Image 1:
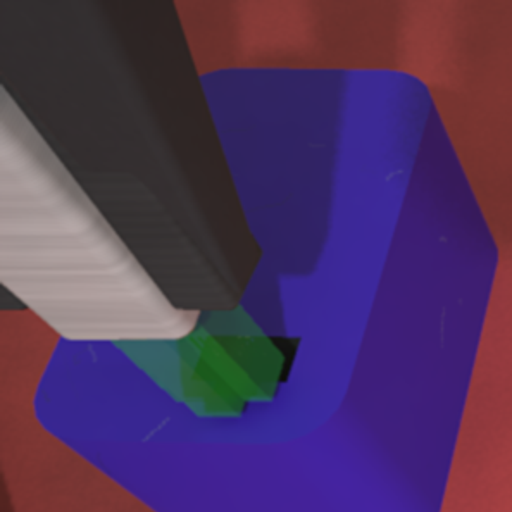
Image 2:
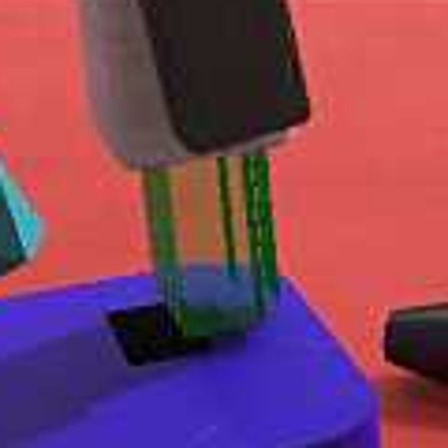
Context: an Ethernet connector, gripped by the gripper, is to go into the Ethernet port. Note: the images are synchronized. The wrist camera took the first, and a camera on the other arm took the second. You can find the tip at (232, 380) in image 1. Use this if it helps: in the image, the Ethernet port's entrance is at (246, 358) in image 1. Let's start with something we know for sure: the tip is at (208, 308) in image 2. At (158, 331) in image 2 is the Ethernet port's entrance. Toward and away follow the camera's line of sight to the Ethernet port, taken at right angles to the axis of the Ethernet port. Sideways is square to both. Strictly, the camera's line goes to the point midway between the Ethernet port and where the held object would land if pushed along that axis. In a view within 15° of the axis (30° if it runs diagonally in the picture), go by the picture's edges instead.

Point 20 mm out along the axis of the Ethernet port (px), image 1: (134, 232)
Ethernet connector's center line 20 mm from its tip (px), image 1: (112, 255)
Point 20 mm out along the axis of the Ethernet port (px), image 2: (130, 99)
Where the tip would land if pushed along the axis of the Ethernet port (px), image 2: (210, 321)
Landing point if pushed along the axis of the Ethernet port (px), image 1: (238, 386)
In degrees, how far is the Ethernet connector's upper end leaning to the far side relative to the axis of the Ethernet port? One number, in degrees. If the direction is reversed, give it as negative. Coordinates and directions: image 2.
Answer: -0.4
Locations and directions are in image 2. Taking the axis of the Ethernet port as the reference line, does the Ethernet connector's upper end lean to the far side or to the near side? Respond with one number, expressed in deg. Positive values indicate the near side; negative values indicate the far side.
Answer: 0.4
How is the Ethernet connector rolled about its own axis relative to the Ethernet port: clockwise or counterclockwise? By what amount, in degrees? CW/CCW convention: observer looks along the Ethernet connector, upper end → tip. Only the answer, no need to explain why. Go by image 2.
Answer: 1.6° counterclockwise
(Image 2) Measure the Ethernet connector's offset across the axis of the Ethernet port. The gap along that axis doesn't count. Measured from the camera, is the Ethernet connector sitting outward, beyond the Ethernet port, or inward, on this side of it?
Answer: Outward
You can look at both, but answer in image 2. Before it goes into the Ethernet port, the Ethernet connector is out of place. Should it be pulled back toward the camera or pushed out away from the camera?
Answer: Pulled back
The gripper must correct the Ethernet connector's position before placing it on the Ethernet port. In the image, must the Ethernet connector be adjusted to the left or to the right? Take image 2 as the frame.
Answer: To the left
